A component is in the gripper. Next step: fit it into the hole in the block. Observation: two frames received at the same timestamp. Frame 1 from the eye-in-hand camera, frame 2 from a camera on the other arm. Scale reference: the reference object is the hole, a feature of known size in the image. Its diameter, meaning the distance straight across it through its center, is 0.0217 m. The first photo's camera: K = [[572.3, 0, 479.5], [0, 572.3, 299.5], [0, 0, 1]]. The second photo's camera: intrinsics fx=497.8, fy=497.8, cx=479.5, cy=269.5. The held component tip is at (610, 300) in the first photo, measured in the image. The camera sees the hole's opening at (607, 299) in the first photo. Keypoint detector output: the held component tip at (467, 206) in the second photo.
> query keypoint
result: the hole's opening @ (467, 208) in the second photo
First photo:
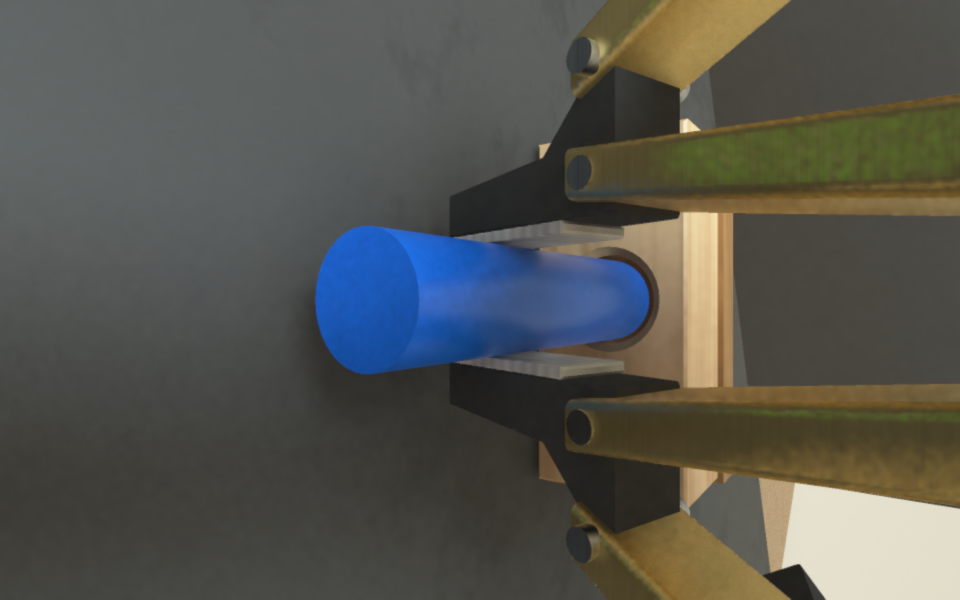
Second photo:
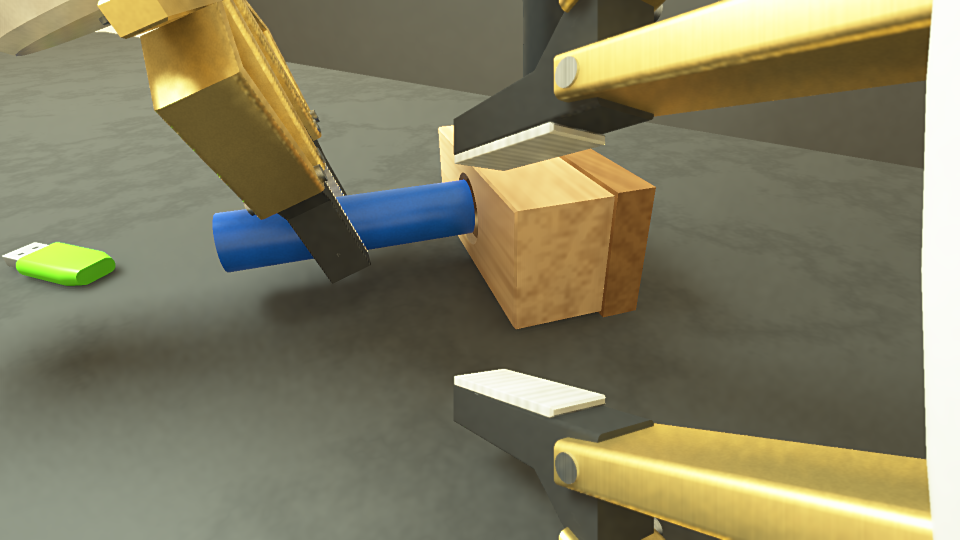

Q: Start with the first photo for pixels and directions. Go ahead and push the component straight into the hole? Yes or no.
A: No. Move the component 1.0 mm farther from the camera. Then slide it straight in.
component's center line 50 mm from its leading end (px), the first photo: (496, 300)
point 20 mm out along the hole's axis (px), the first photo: (570, 299)
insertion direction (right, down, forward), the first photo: [0.58, 0.00, 0.81]
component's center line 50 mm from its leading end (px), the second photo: (322, 228)
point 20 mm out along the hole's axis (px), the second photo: (412, 217)
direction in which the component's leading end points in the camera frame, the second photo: [0.95, -0.17, 0.24]
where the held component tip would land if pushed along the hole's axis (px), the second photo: (467, 206)
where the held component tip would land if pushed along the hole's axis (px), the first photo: (610, 300)
